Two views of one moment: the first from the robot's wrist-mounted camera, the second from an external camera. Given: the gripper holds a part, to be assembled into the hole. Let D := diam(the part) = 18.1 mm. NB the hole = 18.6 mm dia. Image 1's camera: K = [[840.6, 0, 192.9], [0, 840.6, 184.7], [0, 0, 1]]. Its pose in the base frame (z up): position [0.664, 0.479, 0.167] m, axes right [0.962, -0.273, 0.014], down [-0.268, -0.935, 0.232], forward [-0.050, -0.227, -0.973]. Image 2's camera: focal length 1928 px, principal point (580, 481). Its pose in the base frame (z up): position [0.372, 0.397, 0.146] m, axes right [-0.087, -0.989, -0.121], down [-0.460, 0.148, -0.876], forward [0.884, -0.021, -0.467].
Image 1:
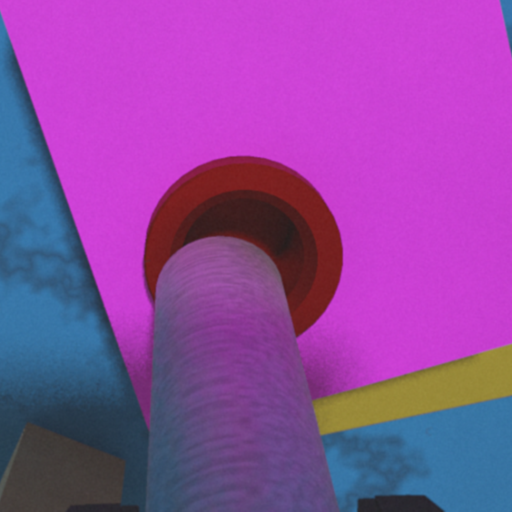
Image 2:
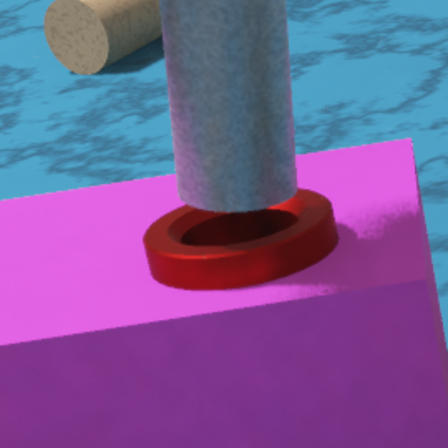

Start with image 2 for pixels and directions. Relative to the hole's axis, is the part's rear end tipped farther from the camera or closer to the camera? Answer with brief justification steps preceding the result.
If it were straight, the part would be seen about 72° from end-on
It's seen about 70° from end-on
Its rear end leans 72 - 70 = 2° closer to the camera, so its leading end points farther from the camera
=> closer
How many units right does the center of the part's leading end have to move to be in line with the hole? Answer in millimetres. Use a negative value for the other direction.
-1.0
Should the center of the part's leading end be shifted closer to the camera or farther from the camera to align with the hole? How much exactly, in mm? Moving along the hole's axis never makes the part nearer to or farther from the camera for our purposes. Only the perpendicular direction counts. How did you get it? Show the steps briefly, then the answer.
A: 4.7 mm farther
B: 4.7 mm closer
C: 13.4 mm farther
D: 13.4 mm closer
Image 2: leading end at (237, 190), hole at (237, 219)
Image 1: leading end at (219, 294), hole at (243, 261)
Let g be the gap along the axis, d the offset away from image 2's camera, and s the offset to the right in image 2
s ≈ 1.0 mm
In image 2 it looks 4.3 mm out along the axis: 0.95 g + 0.32 d = 4.3
In image 1 it looks -4.4 mm across the axis (right is positive): 0.98 d + 0.19 s = -4.4
Solving: g = 6.1 mm, d = -4.7 mm
=> A
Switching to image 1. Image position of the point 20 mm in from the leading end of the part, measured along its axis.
(227, 374)
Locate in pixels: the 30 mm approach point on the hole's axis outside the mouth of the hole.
(262, 345)
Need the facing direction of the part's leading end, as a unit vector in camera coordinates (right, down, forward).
[-0.02, -0.36, 0.93]
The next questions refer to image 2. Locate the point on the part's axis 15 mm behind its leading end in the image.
(230, 95)
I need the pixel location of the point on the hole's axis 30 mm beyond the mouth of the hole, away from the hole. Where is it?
(196, 30)
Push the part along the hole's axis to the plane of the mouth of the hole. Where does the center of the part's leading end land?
(246, 228)
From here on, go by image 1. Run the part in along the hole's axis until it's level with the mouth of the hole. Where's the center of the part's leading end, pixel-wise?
(217, 279)
